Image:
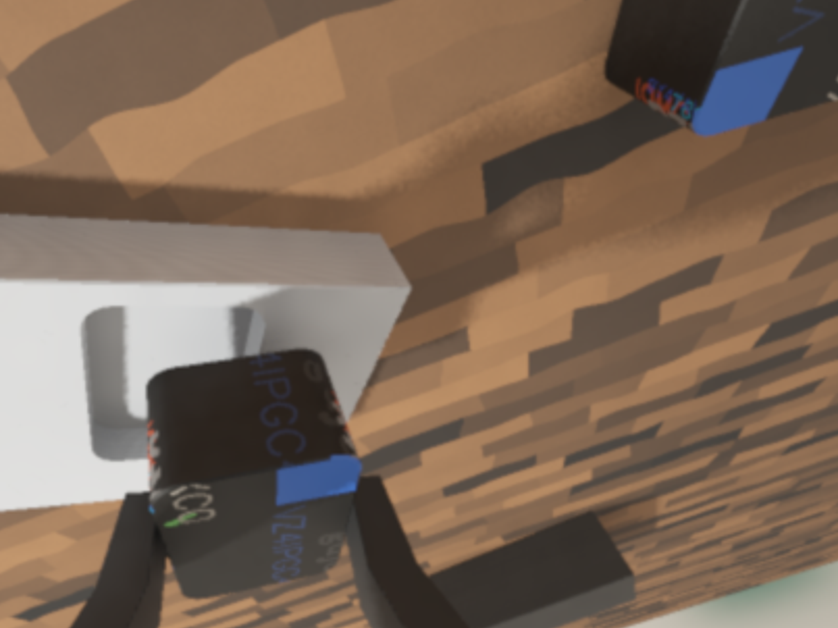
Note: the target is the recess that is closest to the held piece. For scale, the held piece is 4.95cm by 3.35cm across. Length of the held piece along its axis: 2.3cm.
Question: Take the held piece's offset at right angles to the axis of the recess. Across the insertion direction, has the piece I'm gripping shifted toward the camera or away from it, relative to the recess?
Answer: It has shifted away from the camera.
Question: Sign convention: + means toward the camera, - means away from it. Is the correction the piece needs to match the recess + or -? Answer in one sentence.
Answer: The correction is +.
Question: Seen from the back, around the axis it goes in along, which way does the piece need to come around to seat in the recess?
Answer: Clockwise
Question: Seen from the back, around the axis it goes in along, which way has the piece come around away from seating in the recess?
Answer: Counterclockwise
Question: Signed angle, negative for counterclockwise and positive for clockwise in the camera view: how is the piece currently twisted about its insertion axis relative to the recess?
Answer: -11°
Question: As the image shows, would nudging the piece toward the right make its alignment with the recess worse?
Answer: Yes
